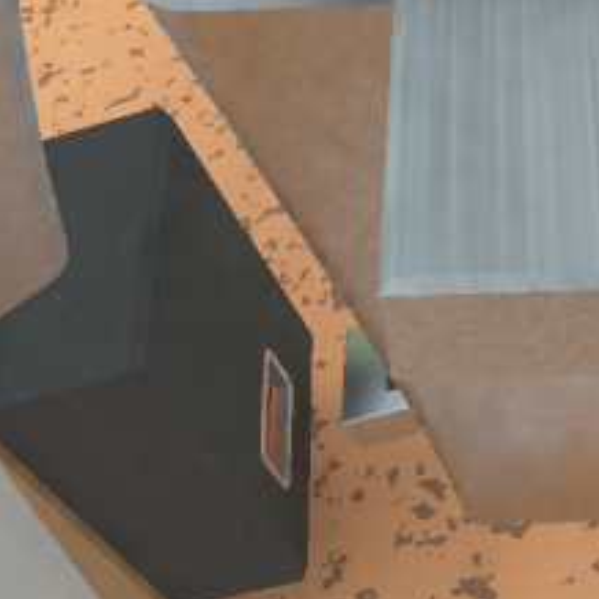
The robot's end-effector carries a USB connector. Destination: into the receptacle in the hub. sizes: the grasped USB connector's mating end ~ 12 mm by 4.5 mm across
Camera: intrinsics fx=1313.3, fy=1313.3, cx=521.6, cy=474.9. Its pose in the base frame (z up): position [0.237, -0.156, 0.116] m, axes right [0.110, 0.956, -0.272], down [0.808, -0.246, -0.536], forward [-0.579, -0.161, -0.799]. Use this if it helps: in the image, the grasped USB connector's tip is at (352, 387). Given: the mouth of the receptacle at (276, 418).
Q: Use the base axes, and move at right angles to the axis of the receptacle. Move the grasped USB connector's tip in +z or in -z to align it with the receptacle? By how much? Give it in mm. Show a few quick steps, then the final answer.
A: Move down in the image ≈ 1.2 mm, along [0.75, -0.03, -0.66]
Move away from the camera ≈ 0.6 mm, along [-0.65, 0.02, -0.76]
z: 1.2 × -0.66 + 0.6 × -0.76 = -1.2 mm
So: -z, 1.2 mm

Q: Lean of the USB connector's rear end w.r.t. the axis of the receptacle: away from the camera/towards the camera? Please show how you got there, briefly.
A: If it were straight, the USB connector would be seen about 73° from end-on
It's seen about 67° from end-on
Its rear end leans 73 - 67 = 6° towards the camera, so its leading end points away from the camera
So: Towards

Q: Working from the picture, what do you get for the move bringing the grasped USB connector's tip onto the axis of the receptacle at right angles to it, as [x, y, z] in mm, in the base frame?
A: [0.5, 0.0, -1.3]

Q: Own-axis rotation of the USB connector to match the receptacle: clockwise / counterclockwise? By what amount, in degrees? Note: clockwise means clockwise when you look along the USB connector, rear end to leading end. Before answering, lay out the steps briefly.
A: Across its leading end, its midline runs from (349, 437) to (355, 339)
Matched to the receptacle, that would run from (349, 436) to (356, 339)
So it's rolled about 1° counterclockwise
So: Clockwise, 1°

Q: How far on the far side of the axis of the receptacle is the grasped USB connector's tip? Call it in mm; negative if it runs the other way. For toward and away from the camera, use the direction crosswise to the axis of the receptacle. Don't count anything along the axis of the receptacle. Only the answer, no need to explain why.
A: -0.6
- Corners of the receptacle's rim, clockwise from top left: (268, 355), (288, 384), (285, 482), (263, 455)
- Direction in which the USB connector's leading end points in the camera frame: [-0.93, 0.21, 0.29]
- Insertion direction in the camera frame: [-0.96, 0.22, 0.18]
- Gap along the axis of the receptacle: 8.6 mm
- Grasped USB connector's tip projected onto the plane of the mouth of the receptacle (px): (271, 406)
